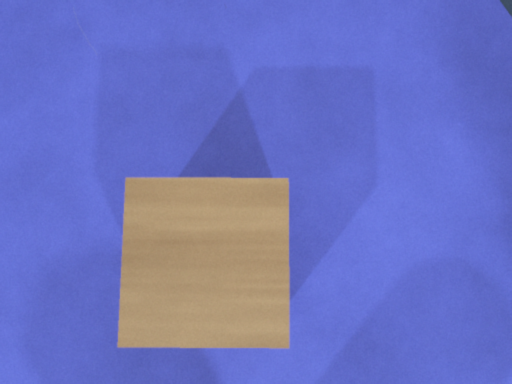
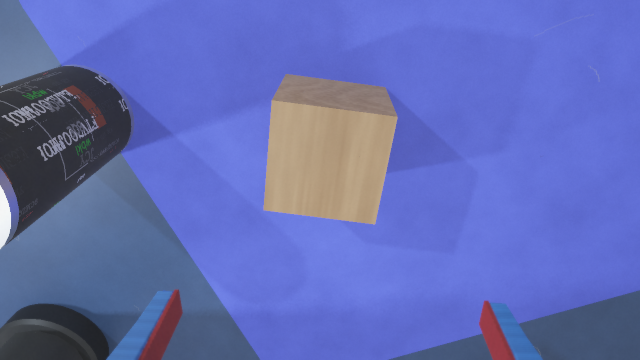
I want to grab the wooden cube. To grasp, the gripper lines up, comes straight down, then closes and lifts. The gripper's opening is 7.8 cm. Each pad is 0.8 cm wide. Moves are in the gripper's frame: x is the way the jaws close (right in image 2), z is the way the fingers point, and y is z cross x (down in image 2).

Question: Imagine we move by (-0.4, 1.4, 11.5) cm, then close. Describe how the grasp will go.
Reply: The fingers miss it, and close on air.

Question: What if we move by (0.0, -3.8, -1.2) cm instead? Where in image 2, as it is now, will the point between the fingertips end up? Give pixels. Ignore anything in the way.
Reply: (332, 201)

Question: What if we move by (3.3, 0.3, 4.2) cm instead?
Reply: (426, 233)
